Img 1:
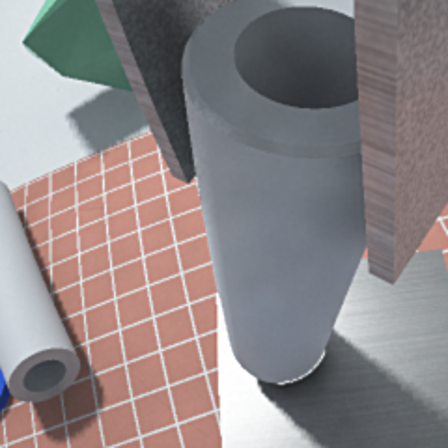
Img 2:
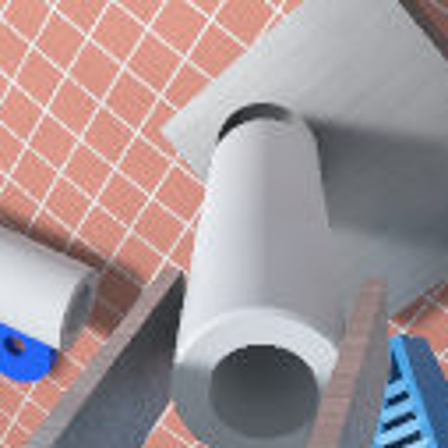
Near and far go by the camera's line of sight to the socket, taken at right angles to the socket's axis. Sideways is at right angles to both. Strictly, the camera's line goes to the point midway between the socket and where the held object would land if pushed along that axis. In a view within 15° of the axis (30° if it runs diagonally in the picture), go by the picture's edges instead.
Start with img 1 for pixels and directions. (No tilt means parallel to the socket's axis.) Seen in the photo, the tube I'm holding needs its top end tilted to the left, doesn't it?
Yes
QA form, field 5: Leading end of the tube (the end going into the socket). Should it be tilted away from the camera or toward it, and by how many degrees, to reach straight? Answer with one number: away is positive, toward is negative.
-11.9°
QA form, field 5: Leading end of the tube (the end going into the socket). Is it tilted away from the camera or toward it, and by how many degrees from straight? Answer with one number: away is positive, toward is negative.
11.9°
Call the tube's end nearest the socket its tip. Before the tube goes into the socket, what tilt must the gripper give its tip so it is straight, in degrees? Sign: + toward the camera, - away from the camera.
+11.9°
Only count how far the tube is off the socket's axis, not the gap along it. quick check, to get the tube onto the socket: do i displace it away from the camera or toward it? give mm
away from the camera, 3 mm
